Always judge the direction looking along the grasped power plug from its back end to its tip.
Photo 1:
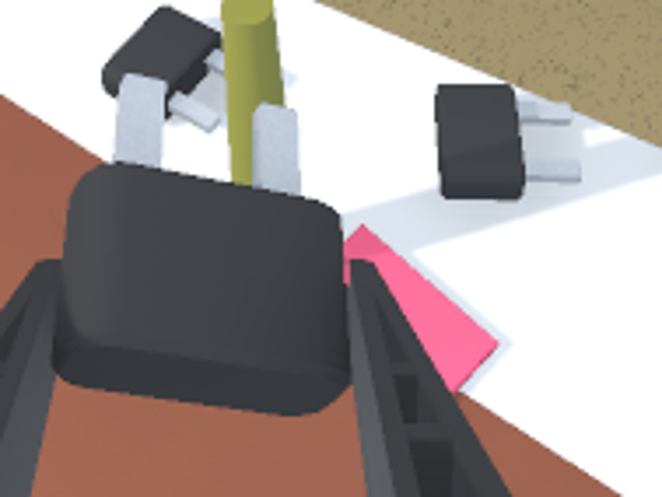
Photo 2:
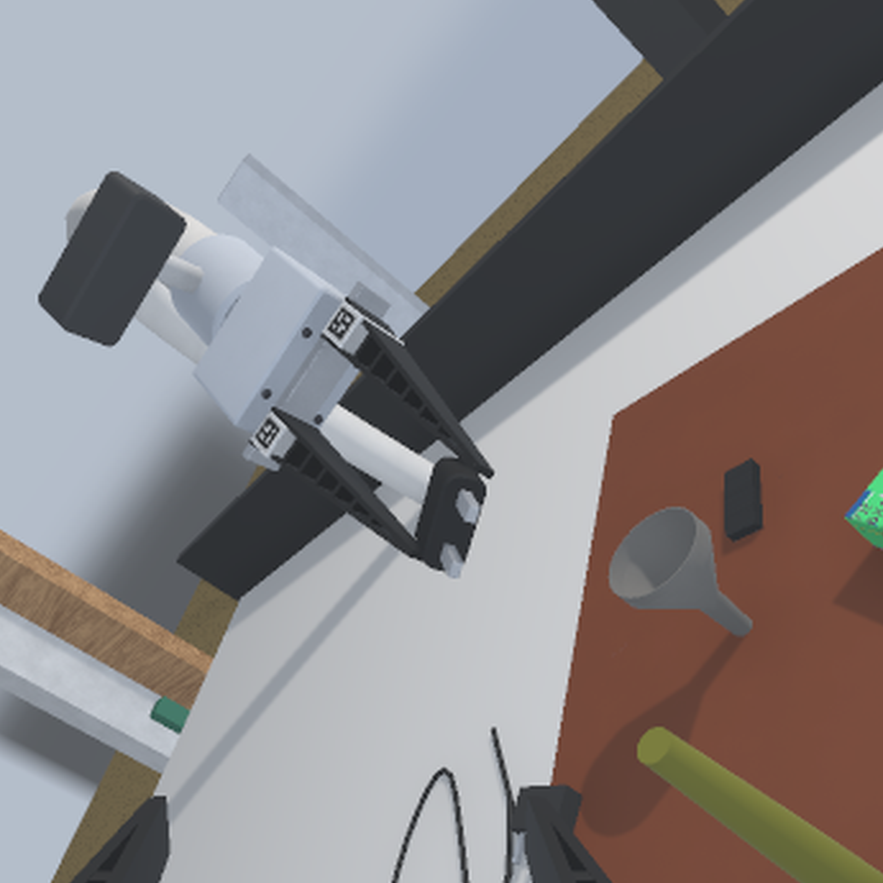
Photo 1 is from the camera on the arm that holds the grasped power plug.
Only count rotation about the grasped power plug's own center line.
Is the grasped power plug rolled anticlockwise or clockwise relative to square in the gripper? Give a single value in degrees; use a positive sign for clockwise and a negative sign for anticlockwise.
22
